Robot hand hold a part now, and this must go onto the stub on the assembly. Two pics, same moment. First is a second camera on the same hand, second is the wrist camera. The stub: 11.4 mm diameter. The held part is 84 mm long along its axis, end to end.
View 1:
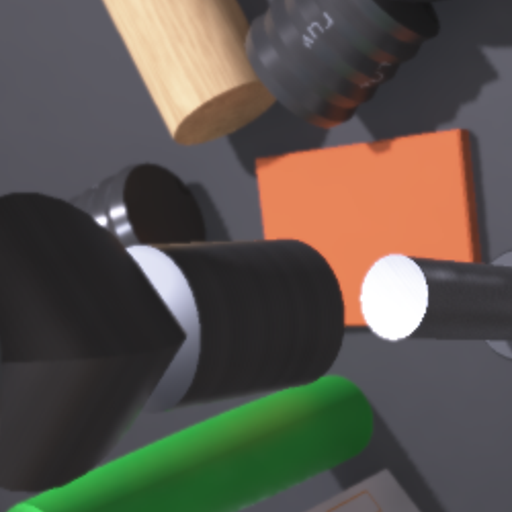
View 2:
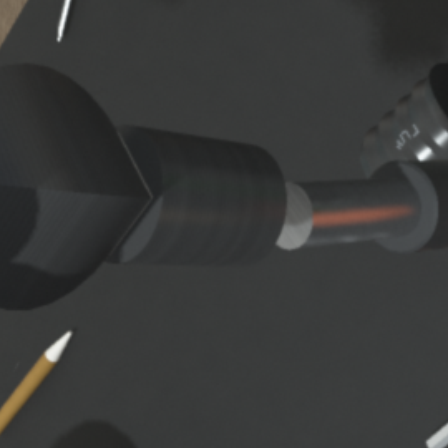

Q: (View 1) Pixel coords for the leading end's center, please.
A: (290, 312)
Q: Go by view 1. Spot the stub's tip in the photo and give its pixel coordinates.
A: (393, 296)
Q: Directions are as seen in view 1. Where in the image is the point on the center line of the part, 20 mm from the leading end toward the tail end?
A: (171, 326)
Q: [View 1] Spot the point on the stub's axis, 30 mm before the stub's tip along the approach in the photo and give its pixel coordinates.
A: (231, 286)
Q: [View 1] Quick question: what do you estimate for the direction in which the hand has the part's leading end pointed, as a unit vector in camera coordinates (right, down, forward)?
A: [0.68, -0.09, 0.73]
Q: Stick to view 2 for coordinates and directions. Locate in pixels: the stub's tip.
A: (287, 215)
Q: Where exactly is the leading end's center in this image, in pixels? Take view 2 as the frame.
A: (243, 204)
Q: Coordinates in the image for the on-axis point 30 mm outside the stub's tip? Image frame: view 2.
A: (149, 226)
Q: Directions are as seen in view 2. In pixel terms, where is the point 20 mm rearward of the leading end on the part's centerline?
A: (141, 195)
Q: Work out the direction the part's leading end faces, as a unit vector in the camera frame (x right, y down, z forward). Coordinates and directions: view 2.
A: [0.70, 0.13, 0.70]
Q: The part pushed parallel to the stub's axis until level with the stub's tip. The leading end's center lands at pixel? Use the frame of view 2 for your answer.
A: (308, 200)
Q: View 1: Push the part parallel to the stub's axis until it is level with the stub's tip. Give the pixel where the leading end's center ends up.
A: (367, 315)
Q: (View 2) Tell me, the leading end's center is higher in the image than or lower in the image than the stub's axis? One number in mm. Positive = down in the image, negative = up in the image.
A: -2
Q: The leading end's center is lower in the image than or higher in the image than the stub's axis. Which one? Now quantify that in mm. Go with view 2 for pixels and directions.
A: 2 mm higher
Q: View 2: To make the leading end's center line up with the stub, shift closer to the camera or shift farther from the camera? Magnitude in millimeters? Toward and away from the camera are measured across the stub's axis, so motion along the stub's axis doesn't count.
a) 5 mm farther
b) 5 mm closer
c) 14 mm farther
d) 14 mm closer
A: a
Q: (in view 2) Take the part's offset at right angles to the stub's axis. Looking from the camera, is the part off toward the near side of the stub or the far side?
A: Near side
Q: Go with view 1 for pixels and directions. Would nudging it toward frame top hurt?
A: No
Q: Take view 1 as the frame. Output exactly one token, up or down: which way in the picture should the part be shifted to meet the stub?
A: up
